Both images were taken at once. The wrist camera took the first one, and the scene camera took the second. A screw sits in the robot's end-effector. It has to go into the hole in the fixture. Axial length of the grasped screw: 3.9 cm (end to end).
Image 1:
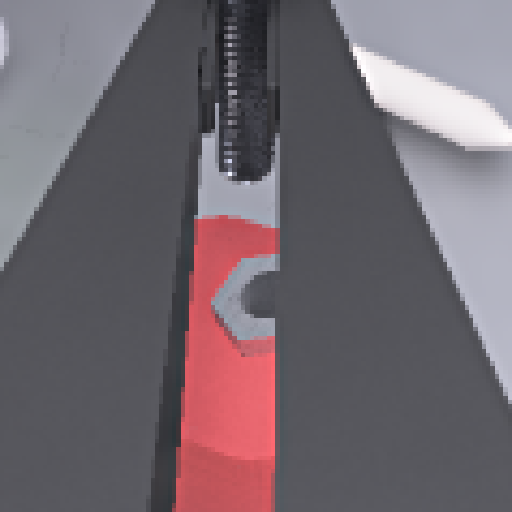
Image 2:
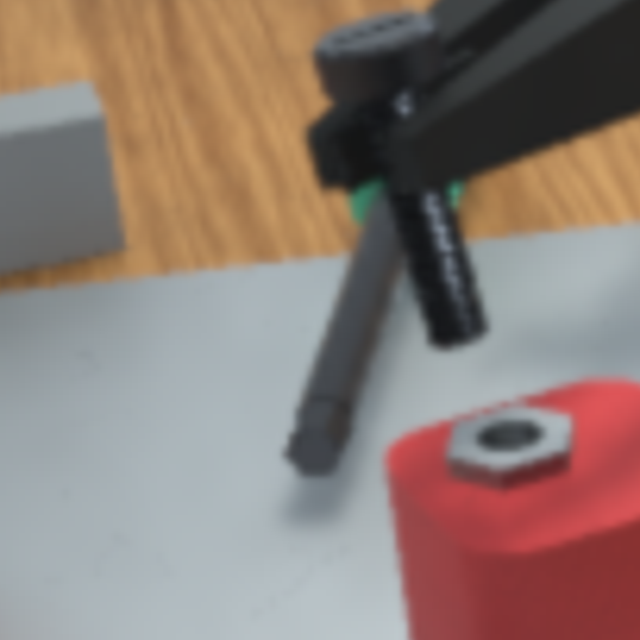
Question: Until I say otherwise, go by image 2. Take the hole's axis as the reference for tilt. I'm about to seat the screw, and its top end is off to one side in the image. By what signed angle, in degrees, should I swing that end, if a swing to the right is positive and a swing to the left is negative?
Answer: 8°

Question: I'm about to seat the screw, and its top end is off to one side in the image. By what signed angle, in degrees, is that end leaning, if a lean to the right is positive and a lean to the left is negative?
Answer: -8°

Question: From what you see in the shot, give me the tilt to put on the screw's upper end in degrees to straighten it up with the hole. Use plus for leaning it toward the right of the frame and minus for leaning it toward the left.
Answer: 8°

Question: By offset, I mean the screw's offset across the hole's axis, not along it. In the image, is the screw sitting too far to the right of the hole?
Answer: No

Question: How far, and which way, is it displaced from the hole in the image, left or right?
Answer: 4.6 mm left

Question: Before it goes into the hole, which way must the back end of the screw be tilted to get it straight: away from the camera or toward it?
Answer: The back end must be tilted 7° toward the camera.

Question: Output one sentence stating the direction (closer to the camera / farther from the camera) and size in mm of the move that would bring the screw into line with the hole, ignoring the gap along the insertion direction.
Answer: Move it 6.0 mm farther from the camera.

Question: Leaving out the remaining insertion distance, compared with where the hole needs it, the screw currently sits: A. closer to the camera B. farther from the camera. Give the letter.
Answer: A
